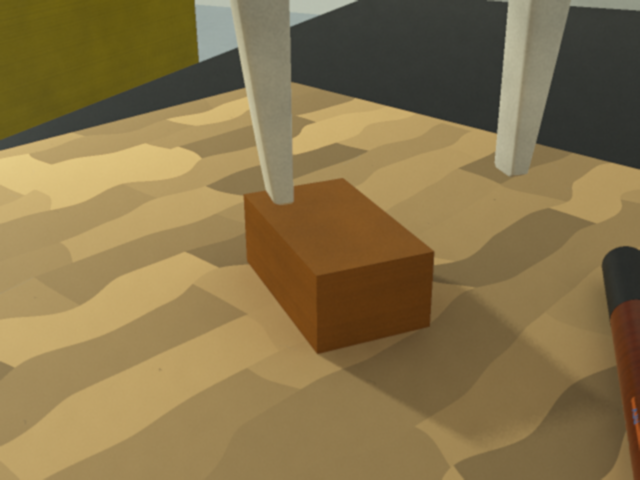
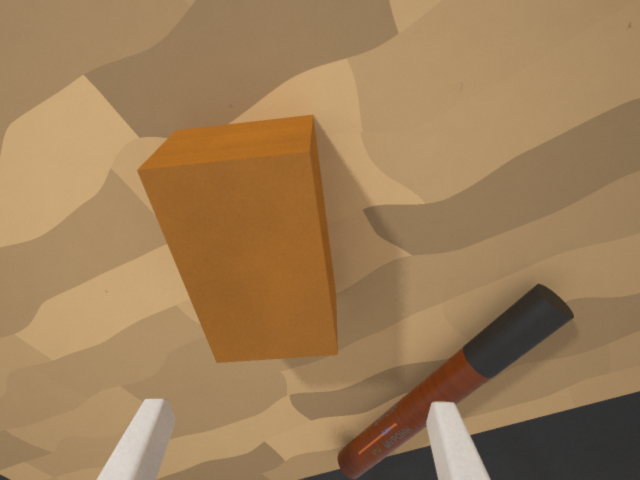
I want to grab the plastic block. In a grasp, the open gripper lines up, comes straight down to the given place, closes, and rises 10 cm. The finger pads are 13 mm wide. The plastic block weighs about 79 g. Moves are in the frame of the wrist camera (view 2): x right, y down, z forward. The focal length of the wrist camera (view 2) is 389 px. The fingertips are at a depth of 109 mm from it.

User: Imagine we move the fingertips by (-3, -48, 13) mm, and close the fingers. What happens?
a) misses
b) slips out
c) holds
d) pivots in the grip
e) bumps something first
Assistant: c
